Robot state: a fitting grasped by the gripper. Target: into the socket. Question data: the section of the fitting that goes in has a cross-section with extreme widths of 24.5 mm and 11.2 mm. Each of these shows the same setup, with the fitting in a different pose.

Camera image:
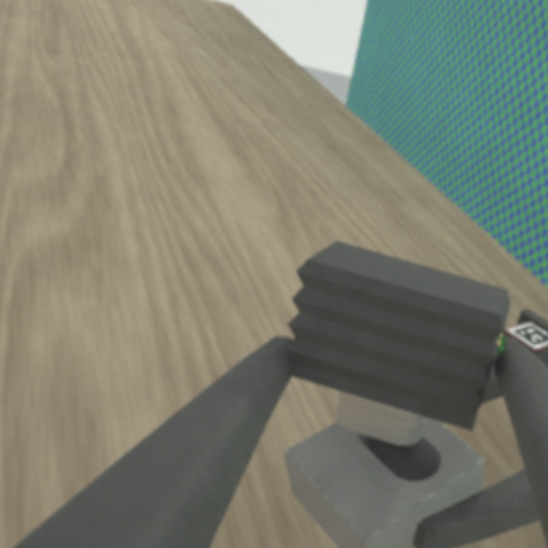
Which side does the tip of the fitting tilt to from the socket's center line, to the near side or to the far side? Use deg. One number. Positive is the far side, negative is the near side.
-15
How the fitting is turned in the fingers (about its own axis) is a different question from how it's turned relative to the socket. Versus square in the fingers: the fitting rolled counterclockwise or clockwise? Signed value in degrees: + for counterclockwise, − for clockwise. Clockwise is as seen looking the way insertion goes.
-11
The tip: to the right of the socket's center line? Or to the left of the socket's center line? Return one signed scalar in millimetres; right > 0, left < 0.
-5.9
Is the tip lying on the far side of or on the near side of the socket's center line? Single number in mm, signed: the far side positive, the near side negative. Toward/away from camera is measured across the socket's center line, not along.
+2.6
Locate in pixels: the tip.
x=376, y=427

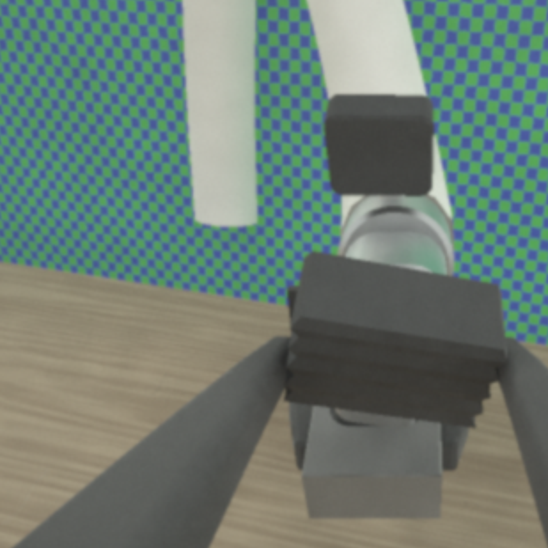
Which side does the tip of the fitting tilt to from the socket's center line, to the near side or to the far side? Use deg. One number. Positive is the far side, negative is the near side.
+9
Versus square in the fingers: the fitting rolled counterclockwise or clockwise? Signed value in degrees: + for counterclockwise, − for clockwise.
-1
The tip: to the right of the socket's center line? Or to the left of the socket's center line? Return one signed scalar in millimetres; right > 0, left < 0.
-0.4
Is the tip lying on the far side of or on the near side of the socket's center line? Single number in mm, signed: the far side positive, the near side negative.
-5.4
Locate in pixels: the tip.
x=375, y=409

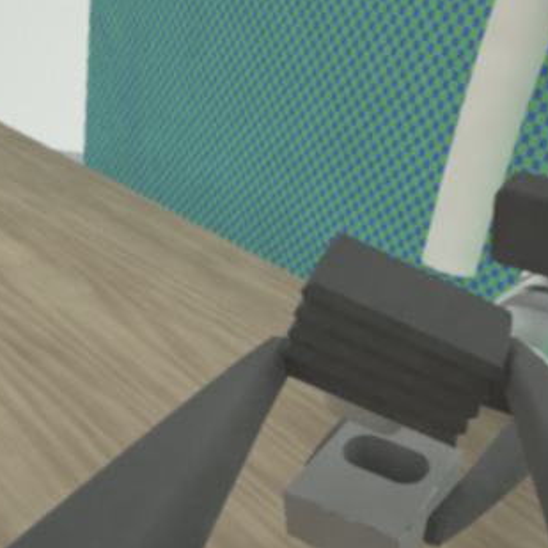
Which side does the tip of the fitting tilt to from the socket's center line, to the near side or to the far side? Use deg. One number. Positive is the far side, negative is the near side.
+10
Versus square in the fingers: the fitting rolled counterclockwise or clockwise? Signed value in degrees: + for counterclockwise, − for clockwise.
-13
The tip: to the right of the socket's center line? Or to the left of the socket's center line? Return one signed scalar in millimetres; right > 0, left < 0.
-6.8
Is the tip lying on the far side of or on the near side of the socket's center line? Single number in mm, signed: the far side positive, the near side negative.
+0.4
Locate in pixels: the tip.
x=362, y=410

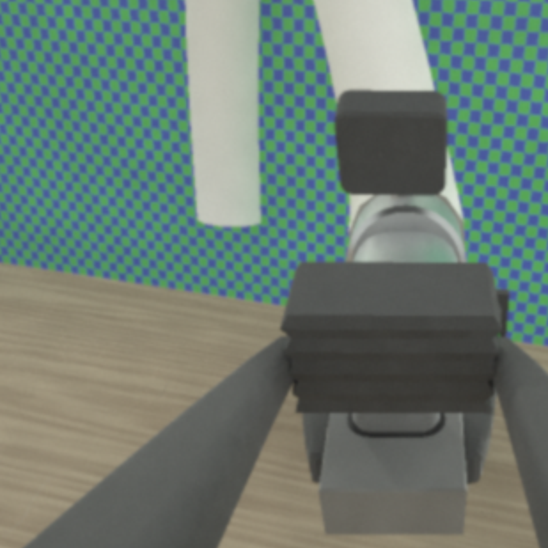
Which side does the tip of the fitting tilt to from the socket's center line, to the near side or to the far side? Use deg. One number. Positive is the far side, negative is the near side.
0
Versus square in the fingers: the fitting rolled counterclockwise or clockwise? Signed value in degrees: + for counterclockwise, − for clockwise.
0
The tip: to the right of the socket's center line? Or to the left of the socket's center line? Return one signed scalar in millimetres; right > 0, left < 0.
0.0
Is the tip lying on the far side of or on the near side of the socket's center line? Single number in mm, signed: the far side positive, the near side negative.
0.0
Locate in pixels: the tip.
x=396, y=418
